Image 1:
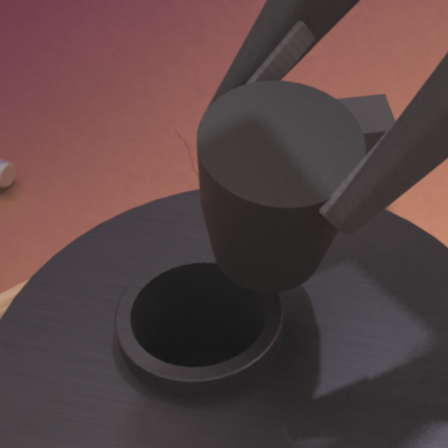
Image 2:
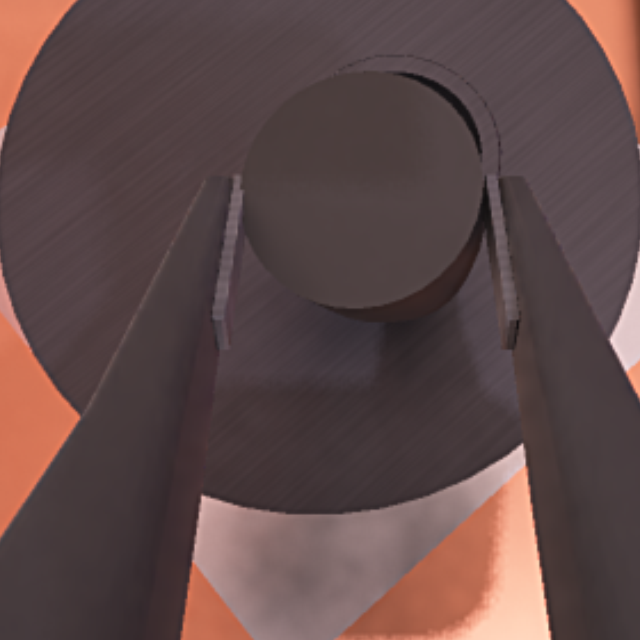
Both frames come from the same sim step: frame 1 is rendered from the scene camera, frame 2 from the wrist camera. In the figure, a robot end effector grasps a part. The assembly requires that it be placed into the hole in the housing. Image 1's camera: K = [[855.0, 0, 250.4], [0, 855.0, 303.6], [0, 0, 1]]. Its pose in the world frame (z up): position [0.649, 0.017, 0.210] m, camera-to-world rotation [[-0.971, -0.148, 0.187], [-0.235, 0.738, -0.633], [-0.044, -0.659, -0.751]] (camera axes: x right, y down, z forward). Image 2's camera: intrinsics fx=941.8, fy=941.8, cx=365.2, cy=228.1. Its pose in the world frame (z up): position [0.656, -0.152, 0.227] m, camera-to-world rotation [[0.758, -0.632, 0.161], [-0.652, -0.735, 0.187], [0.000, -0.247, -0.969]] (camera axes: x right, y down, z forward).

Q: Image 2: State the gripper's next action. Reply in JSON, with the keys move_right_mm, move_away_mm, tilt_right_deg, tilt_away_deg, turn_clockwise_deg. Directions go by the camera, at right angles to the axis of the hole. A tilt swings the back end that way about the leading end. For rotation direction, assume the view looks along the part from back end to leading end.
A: {"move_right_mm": -2.8, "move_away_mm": 21.1, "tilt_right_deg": 11, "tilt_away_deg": 1, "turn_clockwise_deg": 0}
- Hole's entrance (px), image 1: [198, 312]
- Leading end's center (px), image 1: [267, 246]
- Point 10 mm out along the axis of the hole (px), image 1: [194, 284]
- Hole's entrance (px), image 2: [395, 151]
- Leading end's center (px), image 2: [399, 247]
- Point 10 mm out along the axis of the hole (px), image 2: [397, 133]
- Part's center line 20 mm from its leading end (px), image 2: [379, 218]
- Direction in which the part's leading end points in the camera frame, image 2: [0.19, 0.25, 0.95]
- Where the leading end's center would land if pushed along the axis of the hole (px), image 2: [397, 258]
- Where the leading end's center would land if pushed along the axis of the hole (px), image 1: [268, 272]
